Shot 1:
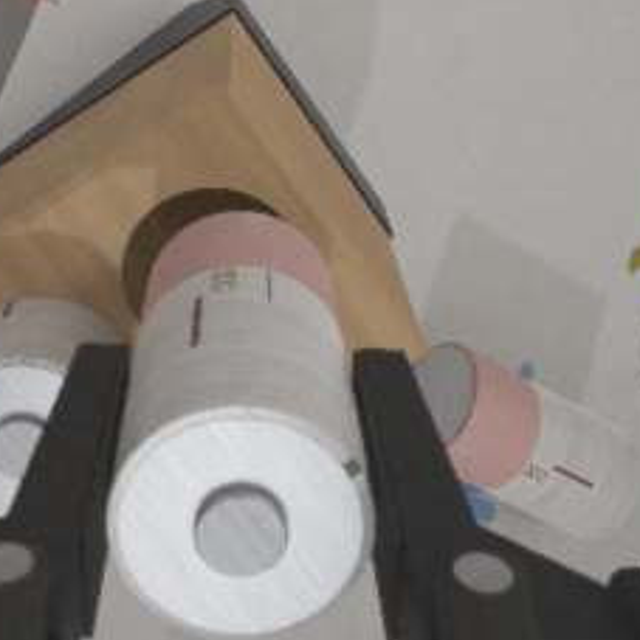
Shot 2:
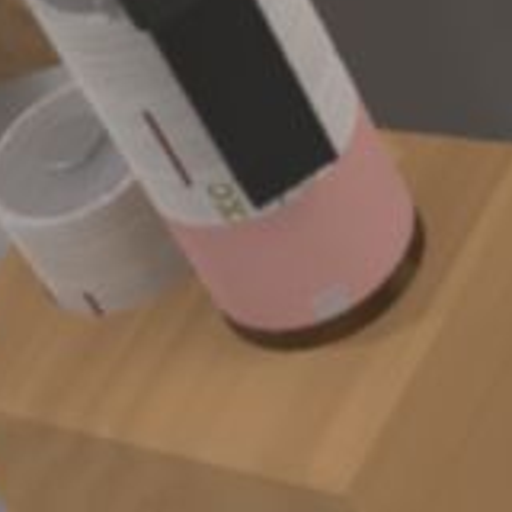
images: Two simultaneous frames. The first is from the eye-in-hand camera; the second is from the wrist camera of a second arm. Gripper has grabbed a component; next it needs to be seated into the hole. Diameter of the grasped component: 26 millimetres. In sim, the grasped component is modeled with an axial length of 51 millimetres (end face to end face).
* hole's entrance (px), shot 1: (213, 274)
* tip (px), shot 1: (240, 297)
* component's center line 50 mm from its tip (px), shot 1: (240, 528)
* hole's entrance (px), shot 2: (320, 265)
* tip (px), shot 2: (310, 245)
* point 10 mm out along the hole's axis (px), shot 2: (289, 210)
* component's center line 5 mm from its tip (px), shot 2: (294, 218)
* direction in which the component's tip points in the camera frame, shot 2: [0.46, 0.62, 0.64]
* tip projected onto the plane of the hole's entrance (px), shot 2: (332, 283)
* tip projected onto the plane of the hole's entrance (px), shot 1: (240, 276)
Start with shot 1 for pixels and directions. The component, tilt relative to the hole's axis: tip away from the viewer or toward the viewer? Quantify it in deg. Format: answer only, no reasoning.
0 deg
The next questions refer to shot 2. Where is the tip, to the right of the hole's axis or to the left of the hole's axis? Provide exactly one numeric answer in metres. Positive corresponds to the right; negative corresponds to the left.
0.0001
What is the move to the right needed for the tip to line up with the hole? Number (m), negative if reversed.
-0.0001
